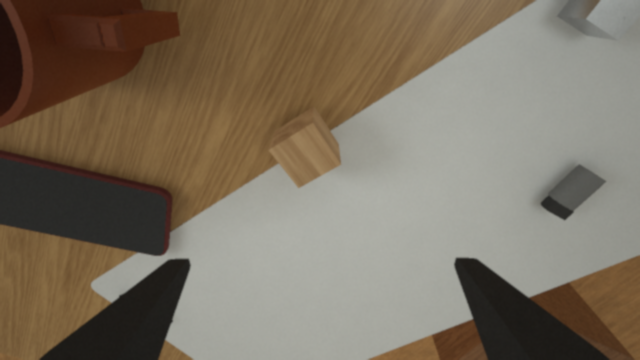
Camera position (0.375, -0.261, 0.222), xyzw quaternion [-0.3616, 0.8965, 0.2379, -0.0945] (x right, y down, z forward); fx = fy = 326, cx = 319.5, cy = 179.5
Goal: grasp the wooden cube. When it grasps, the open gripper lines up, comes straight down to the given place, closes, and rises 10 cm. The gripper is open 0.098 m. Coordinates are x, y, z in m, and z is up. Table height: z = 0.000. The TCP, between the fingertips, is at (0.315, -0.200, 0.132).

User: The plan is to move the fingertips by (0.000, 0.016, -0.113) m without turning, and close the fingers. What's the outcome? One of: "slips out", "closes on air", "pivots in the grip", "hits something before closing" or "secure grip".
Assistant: secure grip

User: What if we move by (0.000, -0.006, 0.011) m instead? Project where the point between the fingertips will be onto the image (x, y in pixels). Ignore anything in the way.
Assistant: (335, 273)

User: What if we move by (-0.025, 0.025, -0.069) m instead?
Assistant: (323, 223)

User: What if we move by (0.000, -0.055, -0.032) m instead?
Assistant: (419, 129)

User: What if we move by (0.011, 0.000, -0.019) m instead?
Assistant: (302, 213)
